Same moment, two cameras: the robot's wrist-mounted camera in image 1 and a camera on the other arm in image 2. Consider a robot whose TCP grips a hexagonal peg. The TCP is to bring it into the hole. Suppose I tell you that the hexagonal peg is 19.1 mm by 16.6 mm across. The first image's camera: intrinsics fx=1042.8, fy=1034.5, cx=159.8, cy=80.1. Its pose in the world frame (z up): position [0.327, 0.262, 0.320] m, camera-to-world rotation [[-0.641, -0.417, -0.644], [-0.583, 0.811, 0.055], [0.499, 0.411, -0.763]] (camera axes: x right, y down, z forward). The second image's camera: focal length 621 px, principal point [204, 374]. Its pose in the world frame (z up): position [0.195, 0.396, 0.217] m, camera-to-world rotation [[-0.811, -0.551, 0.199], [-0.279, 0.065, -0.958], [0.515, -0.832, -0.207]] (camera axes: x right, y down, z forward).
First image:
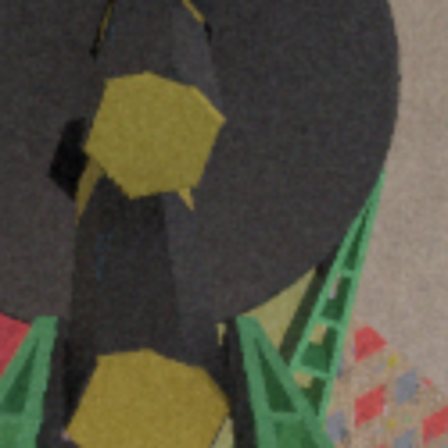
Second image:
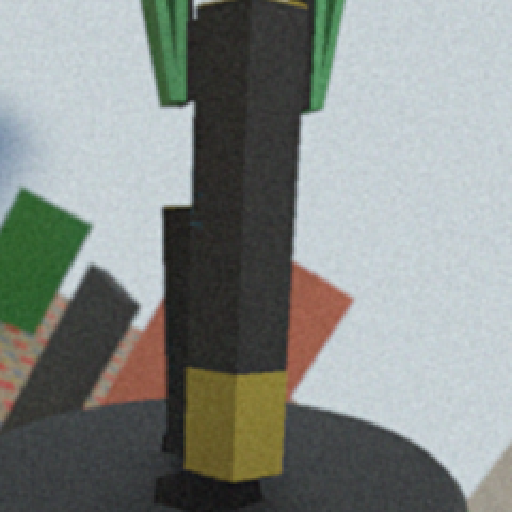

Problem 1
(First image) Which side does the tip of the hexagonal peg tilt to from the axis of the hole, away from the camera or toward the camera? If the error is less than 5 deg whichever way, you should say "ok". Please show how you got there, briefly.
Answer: If it were straight, the hexagonal peg would be seen about 22° from end-on
It's seen about 21° from end-on
Its tail end leans 22 - 21 = 1° toward the camera, so its tip points away from the camera
So: ok
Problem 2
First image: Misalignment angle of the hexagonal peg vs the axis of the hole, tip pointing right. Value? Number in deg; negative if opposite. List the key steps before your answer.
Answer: Tip at [132, 177]
50 mm back along its center line: [141, 316]
If it were straight, that would be at [126, 317]
The difference has a component of 14.4 px right
At about 7.61 px/mm, that's 14.4 / 7.61 = 1.9 mm
Its tail end leans asin(1.9 / 50) = 2° that way, so its tip points left
So: -2
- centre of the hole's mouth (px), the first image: [107, 164]
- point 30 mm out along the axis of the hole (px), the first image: [100, 233]
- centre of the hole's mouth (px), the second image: [207, 488]
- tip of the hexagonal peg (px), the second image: [233, 463]
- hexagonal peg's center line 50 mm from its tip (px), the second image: [244, 172]
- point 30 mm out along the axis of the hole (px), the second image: [206, 323]
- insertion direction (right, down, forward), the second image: [0.01, 0.97, 0.24]
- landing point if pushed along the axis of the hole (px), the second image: [233, 486]
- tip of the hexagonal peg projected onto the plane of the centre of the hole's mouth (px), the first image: [132, 168]
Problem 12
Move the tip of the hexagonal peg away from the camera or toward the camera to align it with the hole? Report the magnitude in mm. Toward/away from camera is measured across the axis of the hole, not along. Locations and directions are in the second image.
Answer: toward, 0.9 mm
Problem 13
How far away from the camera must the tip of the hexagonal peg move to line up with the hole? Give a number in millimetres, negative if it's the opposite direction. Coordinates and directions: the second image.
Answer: -0.9
